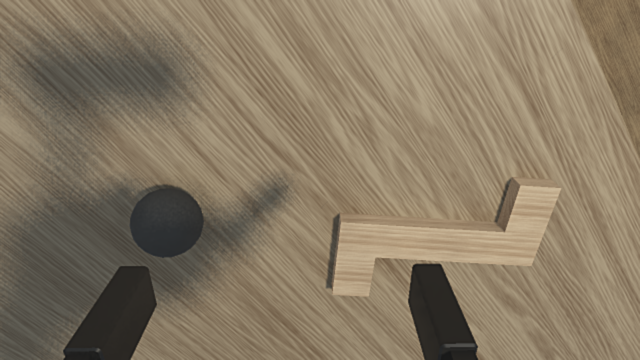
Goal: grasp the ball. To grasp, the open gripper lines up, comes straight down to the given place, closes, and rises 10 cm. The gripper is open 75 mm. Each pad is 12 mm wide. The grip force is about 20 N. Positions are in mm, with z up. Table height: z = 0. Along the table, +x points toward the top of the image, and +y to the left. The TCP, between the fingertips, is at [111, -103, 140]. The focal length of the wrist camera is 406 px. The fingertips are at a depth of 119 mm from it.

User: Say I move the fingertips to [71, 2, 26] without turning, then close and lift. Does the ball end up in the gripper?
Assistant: No.

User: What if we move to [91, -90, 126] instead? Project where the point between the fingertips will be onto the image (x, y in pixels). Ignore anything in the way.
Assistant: [250, 304]

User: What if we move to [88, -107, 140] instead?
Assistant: [300, 342]

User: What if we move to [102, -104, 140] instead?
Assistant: [288, 309]

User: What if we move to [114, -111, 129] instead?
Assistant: [311, 252]

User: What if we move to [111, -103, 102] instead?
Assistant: [289, 215]

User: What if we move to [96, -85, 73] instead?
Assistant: [255, 212]

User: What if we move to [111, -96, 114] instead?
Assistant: [268, 234]
